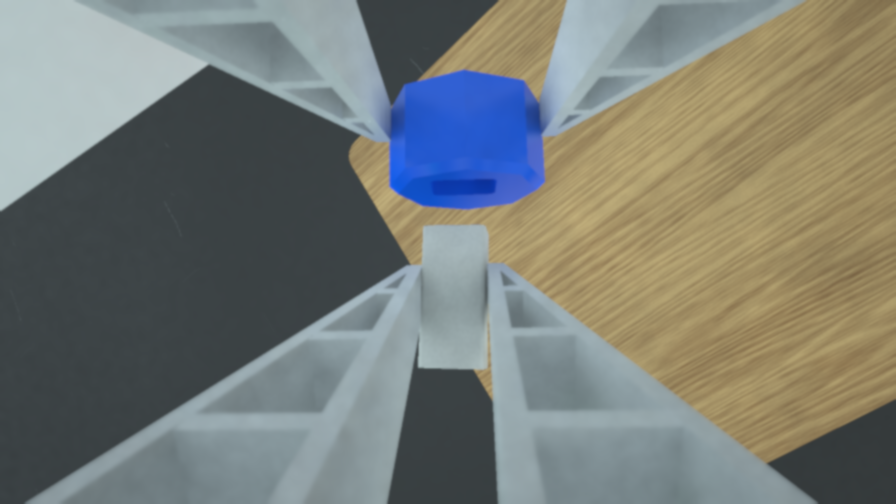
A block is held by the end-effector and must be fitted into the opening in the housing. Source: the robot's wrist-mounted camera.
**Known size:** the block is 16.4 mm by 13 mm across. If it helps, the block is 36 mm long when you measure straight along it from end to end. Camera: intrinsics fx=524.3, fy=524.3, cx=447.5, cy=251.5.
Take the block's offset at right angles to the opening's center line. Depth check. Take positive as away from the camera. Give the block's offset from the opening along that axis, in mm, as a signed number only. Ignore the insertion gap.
+2

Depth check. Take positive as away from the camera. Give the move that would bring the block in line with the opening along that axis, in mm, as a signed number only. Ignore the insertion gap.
-2

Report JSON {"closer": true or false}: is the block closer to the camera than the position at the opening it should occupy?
{"closer": false}

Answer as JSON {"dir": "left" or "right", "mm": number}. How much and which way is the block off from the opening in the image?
{"dir": "left", "mm": 2}

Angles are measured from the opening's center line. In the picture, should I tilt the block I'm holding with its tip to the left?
Yes
